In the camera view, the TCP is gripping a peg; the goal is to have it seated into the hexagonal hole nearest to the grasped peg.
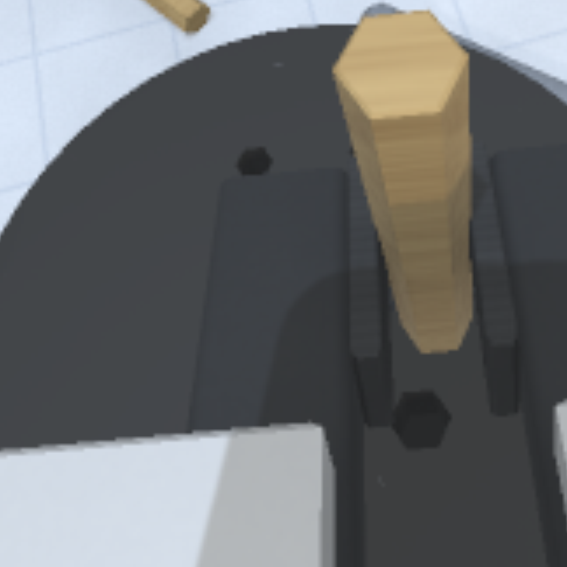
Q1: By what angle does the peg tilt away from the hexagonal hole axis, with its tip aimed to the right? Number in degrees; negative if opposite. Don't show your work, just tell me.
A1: 0

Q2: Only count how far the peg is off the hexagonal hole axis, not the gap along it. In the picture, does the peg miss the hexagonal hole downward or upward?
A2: It misses upward in the picture.

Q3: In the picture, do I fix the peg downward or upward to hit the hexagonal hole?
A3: Fix it downward in the picture.
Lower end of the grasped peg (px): x=436, y=321
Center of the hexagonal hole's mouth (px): x=420, y=419
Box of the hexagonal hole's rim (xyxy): [390, 390, 450, 449]
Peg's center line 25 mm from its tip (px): x=426, y=247
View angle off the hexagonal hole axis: 9°
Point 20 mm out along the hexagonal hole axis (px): x=412, y=393

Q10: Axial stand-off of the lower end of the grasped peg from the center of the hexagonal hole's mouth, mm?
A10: Can't tell exactly when looking along the axis: probably 33 to 48 mm. A side view would help.
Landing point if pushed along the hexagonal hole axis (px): x=446, y=389
